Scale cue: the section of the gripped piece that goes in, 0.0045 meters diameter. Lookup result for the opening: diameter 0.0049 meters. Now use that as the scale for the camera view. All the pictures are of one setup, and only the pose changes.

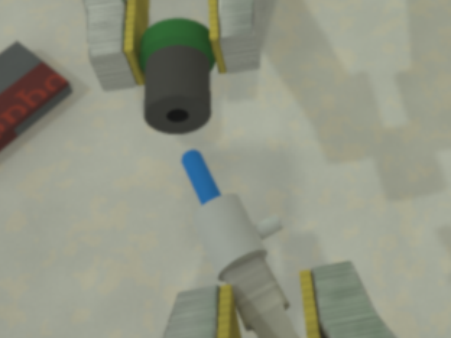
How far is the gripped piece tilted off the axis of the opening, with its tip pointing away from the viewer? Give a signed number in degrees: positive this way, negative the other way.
-4

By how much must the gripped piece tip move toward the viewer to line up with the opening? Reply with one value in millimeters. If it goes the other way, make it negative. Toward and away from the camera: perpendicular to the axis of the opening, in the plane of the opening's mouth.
-2.1

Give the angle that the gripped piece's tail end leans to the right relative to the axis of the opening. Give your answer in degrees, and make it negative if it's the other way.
22

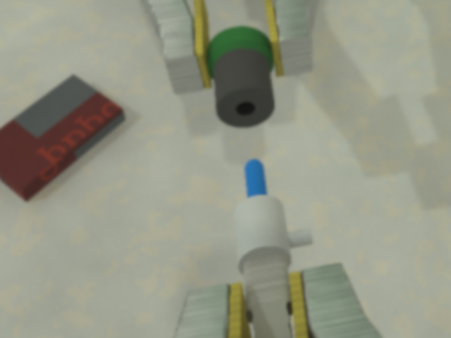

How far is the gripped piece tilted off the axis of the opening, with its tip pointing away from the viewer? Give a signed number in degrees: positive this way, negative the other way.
4

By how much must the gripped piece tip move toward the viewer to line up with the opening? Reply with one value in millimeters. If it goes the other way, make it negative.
-3.9

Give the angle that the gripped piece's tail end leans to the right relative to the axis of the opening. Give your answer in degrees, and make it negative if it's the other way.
0

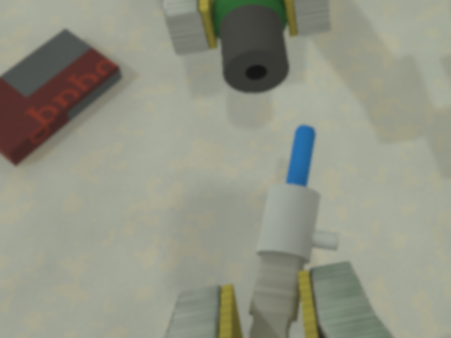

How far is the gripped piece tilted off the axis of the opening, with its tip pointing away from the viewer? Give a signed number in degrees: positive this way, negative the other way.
-17

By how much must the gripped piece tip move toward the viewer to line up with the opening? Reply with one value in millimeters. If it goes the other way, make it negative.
1.8

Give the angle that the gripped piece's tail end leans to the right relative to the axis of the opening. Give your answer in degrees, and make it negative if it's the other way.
-18

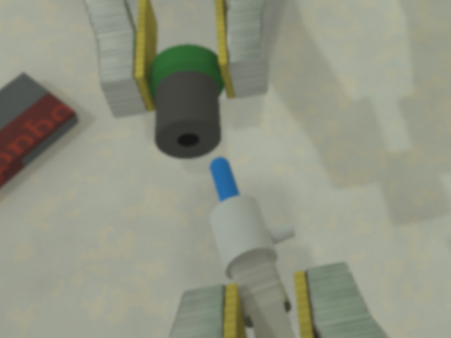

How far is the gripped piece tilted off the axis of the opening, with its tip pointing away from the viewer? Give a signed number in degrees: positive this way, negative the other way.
4

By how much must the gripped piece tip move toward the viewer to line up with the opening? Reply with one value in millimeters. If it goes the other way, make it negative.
-0.7

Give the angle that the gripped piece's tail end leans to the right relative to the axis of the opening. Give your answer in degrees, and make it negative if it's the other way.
11

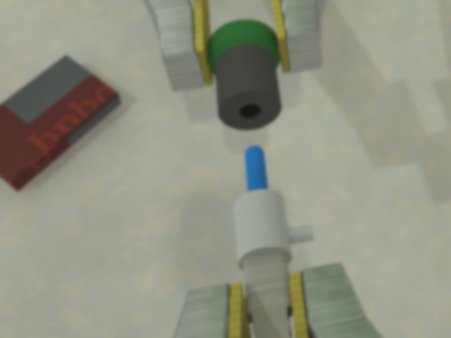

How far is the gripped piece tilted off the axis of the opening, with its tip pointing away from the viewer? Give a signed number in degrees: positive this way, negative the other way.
0

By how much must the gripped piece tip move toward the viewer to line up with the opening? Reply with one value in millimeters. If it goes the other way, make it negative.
0.0

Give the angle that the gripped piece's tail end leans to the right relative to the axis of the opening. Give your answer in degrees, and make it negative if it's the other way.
0

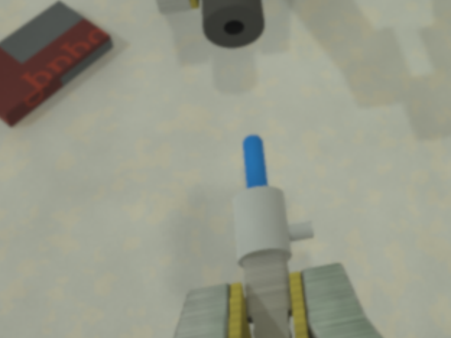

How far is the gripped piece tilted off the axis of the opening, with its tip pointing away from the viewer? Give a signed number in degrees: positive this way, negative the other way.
-8

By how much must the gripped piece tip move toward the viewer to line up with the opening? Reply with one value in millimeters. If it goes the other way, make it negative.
5.5

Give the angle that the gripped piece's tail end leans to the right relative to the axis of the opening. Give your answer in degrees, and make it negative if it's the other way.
0

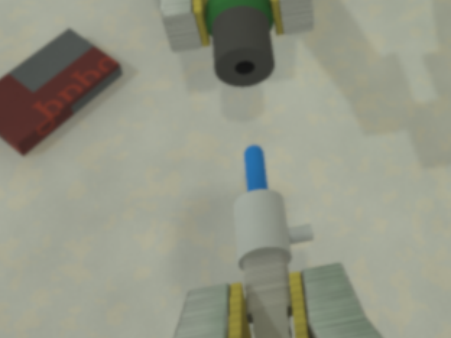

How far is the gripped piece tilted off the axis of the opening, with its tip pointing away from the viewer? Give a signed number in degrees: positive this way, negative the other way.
0

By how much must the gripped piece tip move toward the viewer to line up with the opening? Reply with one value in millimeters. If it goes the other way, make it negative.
-0.1

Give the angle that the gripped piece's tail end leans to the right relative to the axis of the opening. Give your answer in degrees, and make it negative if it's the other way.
0
